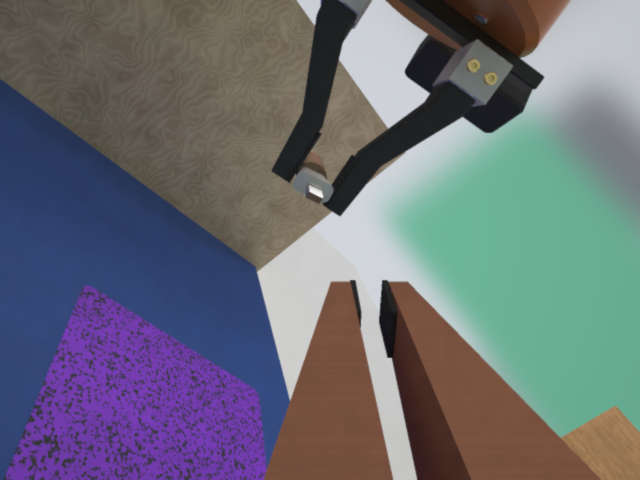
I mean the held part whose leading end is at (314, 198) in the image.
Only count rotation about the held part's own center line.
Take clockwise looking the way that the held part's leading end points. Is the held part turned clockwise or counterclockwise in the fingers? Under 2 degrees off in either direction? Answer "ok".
clockwise
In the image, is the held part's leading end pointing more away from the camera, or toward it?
toward
